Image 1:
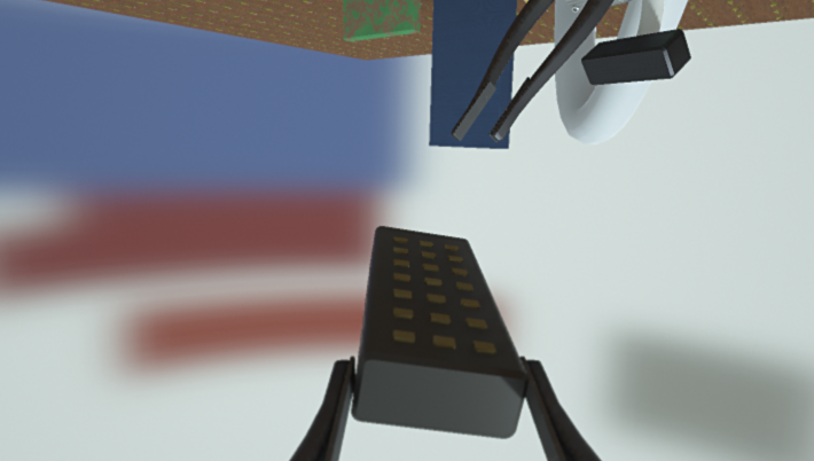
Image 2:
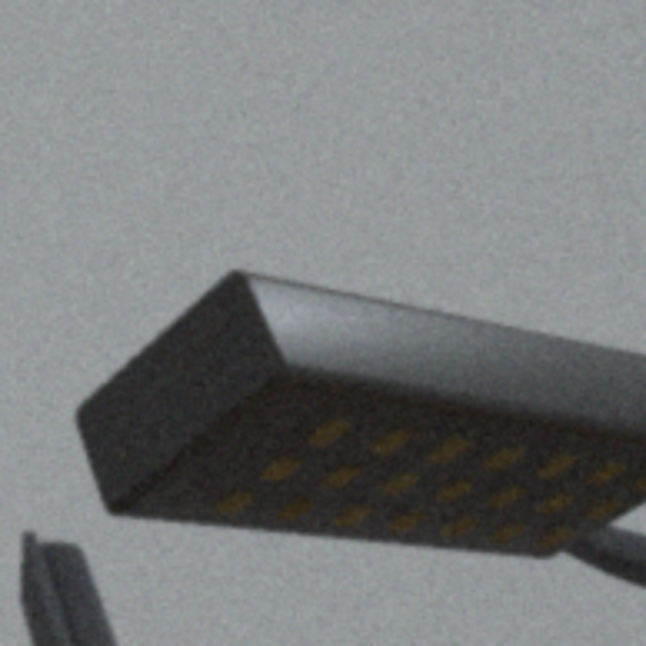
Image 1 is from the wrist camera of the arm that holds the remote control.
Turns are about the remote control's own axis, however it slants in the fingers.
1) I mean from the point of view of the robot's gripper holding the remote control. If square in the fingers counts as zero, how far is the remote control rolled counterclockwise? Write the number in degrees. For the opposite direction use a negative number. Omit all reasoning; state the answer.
-10
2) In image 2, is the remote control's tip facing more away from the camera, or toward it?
toward
